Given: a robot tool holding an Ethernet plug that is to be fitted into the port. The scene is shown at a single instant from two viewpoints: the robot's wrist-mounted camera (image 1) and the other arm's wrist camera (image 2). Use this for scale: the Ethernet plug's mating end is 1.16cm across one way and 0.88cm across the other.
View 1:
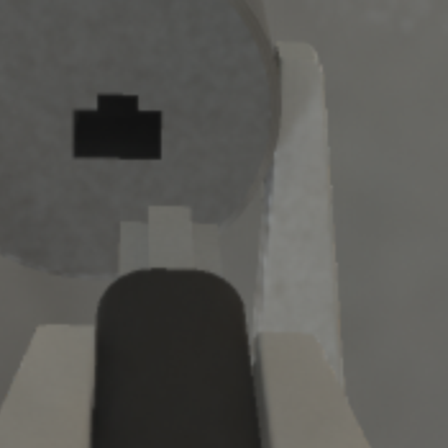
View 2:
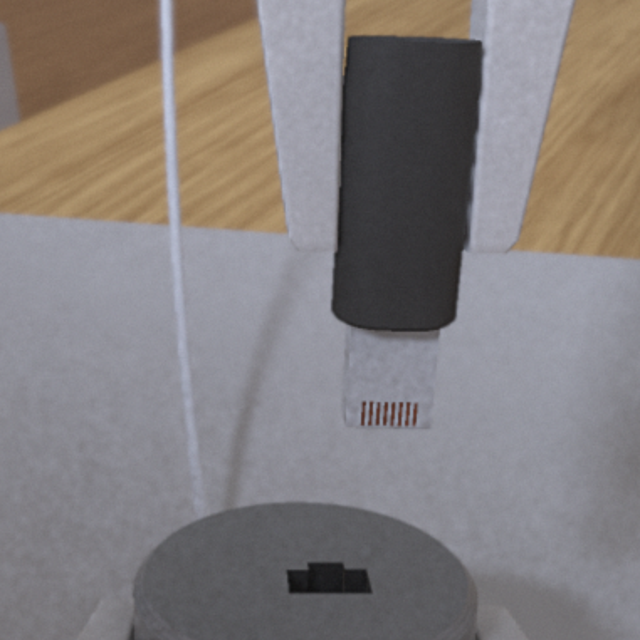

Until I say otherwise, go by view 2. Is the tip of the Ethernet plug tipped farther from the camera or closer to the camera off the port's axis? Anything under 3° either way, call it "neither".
farther
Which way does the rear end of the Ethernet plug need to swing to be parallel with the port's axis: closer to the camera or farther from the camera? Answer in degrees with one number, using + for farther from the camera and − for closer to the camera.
4
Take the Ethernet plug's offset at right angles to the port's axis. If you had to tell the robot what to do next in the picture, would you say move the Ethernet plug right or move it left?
I'd say move it left.
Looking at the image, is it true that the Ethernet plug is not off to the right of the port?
No
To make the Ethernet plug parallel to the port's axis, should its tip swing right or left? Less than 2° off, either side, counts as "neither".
neither
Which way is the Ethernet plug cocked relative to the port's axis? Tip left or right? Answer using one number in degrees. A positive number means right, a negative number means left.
-1
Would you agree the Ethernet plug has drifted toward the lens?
Yes
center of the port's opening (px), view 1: (117, 134)
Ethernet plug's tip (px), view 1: (167, 245)
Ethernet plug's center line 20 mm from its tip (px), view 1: (171, 343)
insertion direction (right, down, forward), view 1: [0.02, -0.26, 0.97]
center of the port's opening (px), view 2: (328, 581)
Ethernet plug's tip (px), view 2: (384, 419)
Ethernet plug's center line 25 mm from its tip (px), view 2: (398, 243)
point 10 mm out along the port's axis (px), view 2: (330, 520)
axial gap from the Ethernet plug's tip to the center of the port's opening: 26.8 mm
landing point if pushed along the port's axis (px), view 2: (376, 591)
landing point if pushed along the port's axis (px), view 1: (166, 154)
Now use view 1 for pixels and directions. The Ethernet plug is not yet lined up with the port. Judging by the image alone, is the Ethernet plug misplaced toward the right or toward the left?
Toward the right
